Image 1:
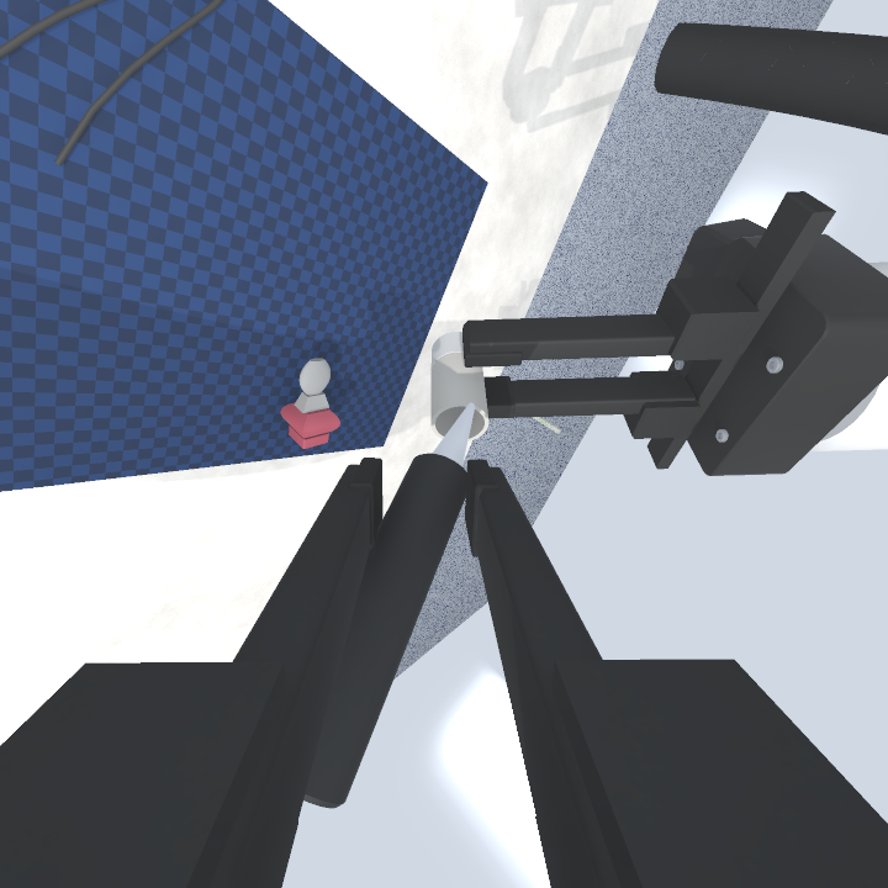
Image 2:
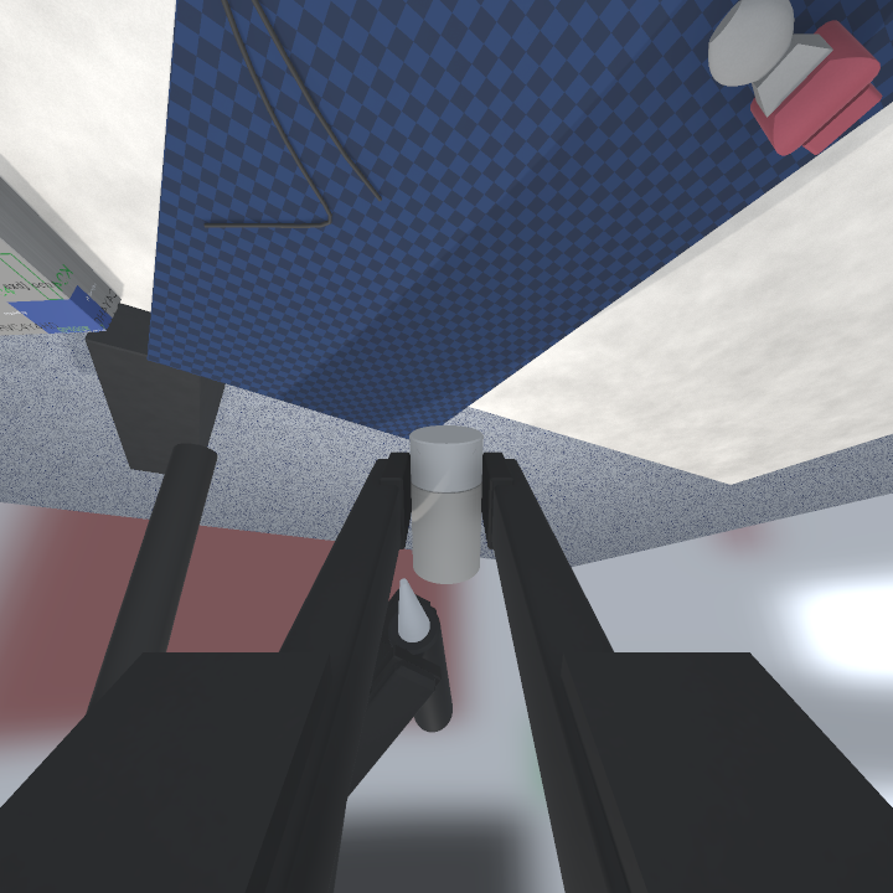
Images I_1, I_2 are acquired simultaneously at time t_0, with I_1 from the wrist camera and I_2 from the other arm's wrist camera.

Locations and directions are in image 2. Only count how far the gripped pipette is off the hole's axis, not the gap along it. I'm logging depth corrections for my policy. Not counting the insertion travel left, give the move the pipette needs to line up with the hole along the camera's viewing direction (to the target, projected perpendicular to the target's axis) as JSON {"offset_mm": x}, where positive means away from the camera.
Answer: {"offset_mm": 2.9}
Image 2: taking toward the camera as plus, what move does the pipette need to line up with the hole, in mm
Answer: -2.9 mm
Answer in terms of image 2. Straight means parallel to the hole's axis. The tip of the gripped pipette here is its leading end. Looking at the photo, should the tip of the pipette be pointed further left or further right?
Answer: It should be pointed further right.
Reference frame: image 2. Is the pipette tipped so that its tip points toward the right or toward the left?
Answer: Its tip points toward the left.
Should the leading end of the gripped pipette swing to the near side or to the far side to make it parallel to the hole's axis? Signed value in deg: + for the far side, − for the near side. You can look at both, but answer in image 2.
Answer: 22
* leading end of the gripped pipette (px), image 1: [471, 405]
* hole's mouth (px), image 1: [459, 424]
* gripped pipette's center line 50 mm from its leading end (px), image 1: [407, 548]
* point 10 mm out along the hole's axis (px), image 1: [461, 446]
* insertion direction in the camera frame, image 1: [-0.02, -0.77, 0.64]
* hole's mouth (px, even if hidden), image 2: [446, 563]
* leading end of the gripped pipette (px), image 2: [403, 581]
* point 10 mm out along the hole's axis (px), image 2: [446, 592]
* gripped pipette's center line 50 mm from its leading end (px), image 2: [421, 659]
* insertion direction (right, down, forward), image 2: [0.00, -0.96, -0.29]
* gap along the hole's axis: 3.6 mm
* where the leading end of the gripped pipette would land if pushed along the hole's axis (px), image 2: [403, 570]
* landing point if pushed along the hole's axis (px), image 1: [471, 397]
